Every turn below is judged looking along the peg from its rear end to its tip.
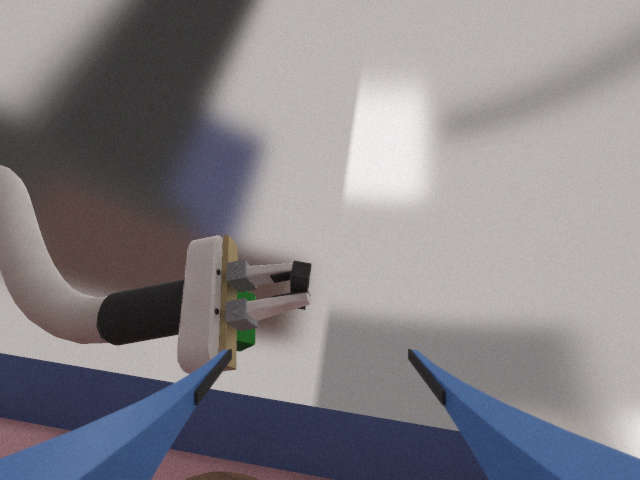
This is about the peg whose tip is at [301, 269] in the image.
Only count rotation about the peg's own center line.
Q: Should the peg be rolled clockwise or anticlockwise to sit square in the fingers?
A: clockwise
